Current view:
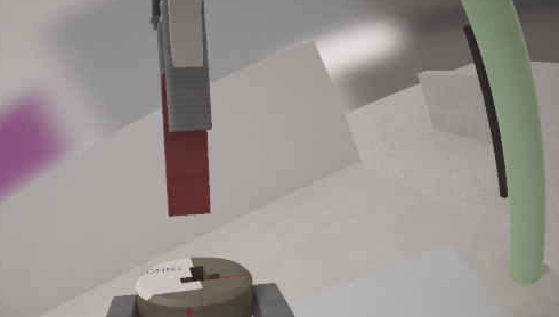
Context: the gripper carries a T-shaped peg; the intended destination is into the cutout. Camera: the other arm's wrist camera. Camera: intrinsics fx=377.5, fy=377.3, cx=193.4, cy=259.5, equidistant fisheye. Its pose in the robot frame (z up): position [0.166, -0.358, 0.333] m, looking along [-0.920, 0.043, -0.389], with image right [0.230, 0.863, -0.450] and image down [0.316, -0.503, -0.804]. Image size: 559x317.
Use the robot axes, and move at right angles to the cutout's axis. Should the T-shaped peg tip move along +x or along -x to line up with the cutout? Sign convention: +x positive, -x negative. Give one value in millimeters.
1.3

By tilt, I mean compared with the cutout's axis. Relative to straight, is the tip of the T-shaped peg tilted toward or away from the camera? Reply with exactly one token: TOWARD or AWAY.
TOWARD

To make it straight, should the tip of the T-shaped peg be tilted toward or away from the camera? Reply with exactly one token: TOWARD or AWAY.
AWAY

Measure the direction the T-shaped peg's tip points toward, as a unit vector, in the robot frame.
[0.04, -0.43, -0.90]

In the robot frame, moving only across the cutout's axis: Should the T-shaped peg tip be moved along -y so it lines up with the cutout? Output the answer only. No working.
no

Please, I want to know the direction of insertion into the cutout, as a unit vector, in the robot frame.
[0.00, -0.39, -0.92]

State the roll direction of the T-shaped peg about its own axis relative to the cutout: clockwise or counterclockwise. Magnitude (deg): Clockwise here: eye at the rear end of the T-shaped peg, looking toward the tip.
0°

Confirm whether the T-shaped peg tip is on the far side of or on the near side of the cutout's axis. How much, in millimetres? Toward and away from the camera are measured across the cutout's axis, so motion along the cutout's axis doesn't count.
far side, 0.9 mm

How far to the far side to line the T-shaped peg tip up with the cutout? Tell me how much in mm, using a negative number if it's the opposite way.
-0.9

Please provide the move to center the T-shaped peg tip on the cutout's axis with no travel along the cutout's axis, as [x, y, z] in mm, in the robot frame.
[1.3, 1.9, -0.8]
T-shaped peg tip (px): x=187, y=211
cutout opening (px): x=198, y=273
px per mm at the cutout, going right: 2.6
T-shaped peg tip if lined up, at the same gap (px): x=193, y=211
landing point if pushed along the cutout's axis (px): x=192, y=272
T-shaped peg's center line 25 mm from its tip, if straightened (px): x=181, y=143
